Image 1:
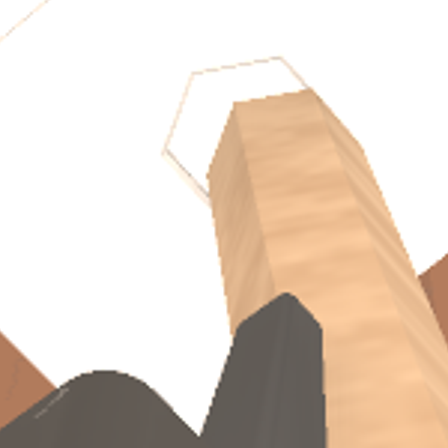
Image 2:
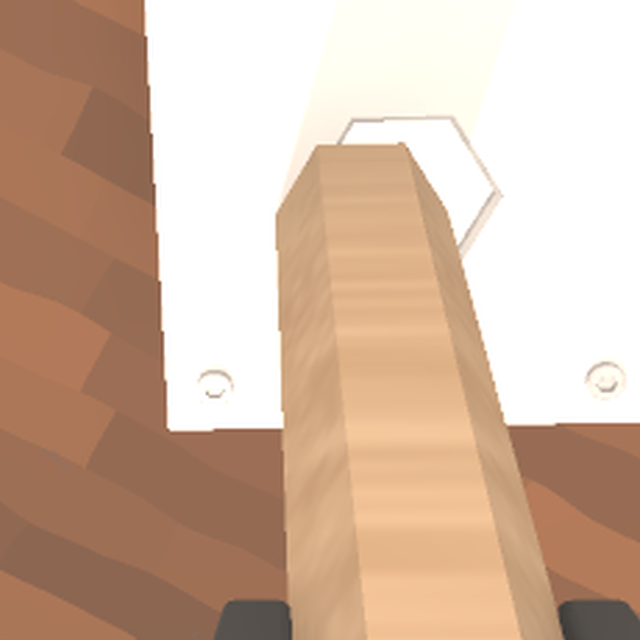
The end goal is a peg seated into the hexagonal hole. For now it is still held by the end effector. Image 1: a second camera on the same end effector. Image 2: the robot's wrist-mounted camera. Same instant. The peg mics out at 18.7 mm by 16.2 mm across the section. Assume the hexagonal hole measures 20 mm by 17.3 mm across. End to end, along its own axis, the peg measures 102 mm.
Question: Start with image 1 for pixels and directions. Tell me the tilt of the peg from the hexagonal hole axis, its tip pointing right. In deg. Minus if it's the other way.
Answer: -1
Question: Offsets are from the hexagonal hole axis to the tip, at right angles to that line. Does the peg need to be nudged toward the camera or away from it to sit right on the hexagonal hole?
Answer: Toward it
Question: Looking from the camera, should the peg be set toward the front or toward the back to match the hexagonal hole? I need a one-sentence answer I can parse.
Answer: It should be set toward the front.
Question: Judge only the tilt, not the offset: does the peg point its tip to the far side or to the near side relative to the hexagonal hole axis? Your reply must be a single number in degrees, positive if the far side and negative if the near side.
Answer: 1
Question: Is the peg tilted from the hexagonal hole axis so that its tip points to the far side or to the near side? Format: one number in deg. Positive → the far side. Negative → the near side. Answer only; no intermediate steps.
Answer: 1
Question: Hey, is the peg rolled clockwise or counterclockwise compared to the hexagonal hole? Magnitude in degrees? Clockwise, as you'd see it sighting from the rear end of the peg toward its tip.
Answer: 0°
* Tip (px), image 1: (284,160)
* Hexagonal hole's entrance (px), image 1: (250,138)
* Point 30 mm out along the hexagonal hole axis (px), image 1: (265,230)
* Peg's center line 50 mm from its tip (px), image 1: (331,323)
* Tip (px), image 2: (361,213)
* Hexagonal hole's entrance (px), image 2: (402,198)
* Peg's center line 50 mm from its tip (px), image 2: (397,453)
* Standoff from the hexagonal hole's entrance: 0.4 mm
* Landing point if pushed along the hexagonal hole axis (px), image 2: (361,211)
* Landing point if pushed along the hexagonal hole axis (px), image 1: (284,159)
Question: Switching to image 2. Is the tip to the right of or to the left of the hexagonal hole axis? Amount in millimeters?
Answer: Left, 4.7 mm
